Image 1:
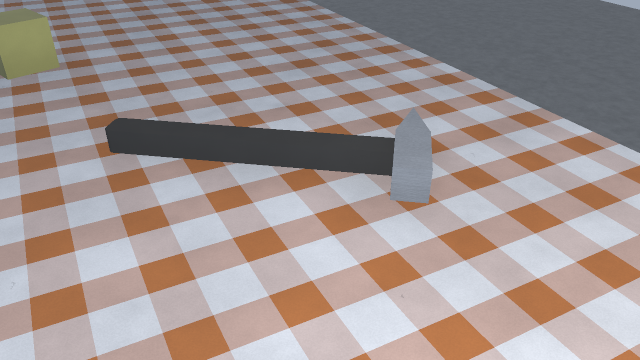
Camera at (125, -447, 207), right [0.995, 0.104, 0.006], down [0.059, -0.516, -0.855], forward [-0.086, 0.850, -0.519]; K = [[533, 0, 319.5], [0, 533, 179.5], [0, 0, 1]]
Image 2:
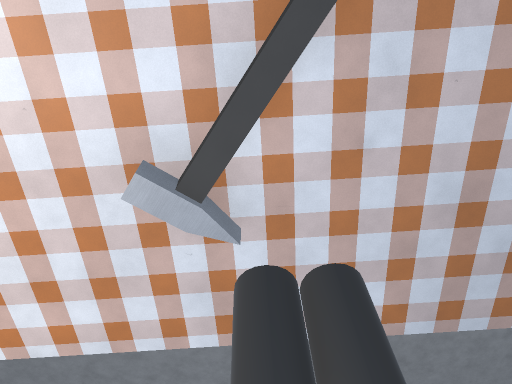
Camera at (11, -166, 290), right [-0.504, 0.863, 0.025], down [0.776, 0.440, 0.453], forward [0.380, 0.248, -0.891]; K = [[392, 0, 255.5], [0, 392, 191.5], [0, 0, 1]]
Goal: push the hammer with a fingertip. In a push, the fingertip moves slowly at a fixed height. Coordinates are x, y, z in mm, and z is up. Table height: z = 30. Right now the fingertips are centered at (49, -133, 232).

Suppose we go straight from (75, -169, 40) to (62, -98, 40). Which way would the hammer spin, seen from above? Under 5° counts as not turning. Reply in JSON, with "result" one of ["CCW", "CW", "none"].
{"result": "CW"}
